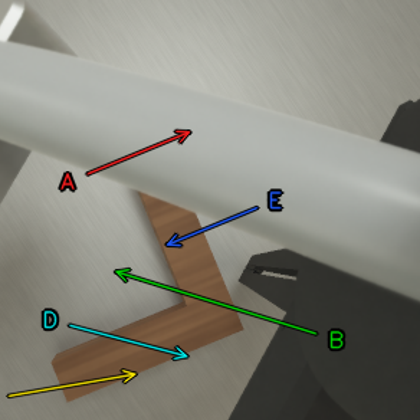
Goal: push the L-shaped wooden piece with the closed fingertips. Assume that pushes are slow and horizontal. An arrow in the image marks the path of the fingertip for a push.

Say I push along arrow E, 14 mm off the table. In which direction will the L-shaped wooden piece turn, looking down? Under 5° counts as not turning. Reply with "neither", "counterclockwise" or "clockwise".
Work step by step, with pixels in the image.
The push goes from (257, 207) to (167, 244).
In the image, it goes mostly left.
The center of mass is at (159, 284).
The push's line passes above the center of mass.
Pushing left, above the center of mass, turns it counterclockwise.
Answer: counterclockwise
